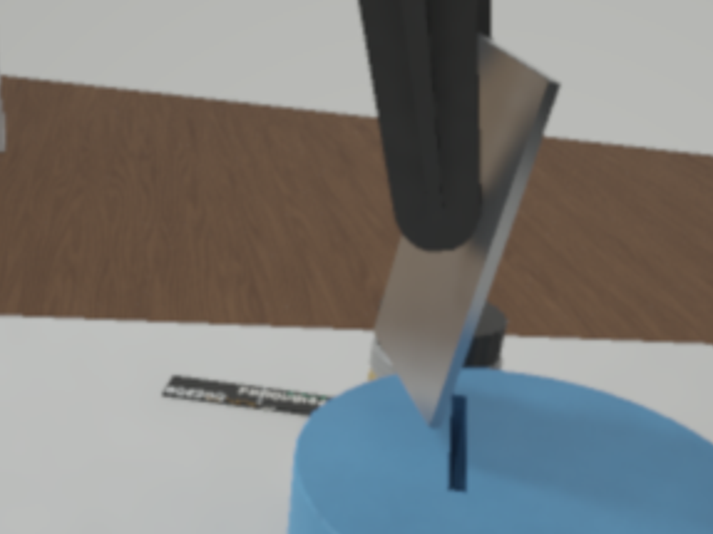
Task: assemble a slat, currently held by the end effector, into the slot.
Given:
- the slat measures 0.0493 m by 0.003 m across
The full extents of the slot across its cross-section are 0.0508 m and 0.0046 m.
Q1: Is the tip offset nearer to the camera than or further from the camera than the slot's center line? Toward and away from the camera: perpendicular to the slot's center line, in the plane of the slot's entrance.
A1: further
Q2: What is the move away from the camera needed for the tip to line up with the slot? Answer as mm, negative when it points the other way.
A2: -12.6
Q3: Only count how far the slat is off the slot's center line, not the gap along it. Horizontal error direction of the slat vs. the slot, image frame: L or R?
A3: L
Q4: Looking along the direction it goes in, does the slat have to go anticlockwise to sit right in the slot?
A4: No
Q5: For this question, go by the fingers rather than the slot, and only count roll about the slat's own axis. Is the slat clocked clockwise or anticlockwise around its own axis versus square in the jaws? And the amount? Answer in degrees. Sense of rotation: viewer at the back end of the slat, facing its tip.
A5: 27° anticlockwise
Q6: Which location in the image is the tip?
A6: (404,377)
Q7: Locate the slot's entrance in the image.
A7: (458,438)
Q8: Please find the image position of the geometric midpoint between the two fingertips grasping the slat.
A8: (451,227)
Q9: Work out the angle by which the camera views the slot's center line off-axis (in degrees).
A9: 62
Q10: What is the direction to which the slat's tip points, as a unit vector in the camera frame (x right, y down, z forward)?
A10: [-0.31, 0.82, 0.49]
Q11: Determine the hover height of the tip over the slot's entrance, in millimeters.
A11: 8.3
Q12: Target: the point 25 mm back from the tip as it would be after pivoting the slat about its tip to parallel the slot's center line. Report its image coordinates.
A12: (417,284)
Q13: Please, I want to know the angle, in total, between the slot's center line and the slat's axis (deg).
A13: 9
